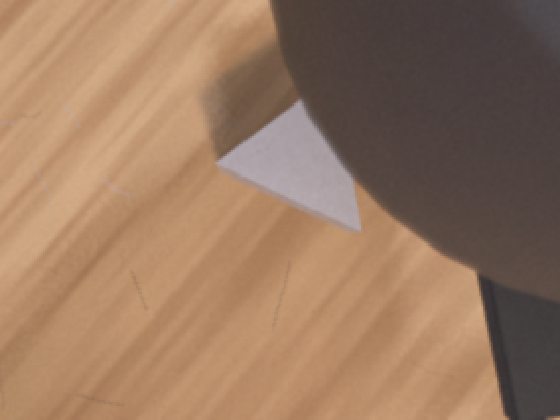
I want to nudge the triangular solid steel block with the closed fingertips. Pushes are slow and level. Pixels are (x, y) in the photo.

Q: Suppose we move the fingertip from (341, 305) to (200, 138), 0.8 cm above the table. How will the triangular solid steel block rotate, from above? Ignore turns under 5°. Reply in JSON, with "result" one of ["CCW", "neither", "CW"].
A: {"result": "CW"}
